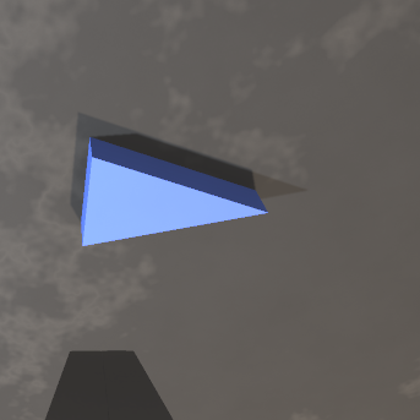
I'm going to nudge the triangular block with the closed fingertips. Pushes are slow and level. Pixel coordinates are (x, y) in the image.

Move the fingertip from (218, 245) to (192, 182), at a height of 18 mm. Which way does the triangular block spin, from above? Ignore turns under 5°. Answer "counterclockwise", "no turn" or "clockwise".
counterclockwise
